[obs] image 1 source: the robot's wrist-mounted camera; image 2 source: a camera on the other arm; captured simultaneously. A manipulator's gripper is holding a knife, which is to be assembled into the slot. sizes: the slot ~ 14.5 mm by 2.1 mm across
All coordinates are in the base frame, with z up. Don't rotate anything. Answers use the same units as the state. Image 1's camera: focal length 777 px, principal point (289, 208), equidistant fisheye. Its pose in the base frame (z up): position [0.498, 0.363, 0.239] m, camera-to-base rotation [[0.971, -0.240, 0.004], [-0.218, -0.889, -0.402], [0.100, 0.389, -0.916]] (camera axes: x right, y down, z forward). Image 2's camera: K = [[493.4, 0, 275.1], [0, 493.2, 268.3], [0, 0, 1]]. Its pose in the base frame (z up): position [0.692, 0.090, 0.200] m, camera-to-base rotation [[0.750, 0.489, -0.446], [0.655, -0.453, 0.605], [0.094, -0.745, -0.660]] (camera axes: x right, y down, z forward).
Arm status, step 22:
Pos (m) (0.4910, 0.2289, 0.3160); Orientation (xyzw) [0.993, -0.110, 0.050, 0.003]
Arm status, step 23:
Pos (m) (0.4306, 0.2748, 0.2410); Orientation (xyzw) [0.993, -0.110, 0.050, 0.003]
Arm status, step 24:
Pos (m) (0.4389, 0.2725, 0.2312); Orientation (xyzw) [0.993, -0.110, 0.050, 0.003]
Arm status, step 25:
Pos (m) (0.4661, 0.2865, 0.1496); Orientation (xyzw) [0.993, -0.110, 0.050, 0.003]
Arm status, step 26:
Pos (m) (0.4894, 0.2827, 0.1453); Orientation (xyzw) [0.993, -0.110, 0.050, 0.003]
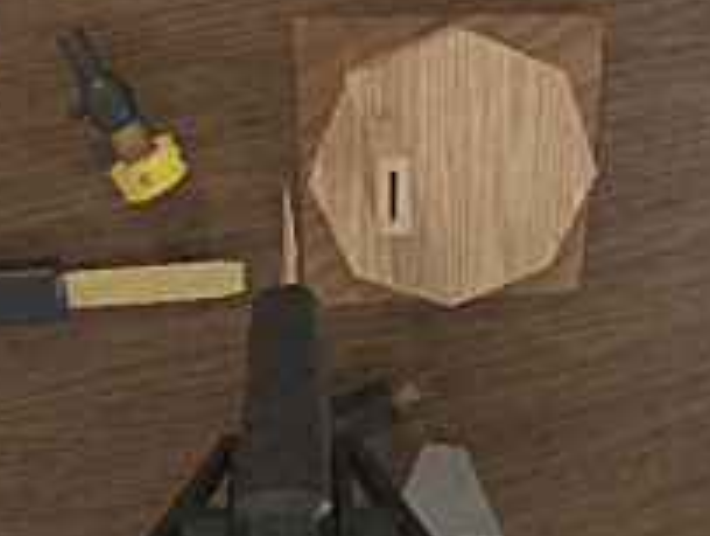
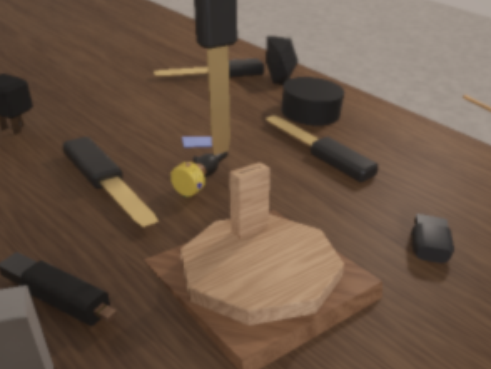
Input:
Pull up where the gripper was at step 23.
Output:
(0.4306, 0.2748, 0.2410)
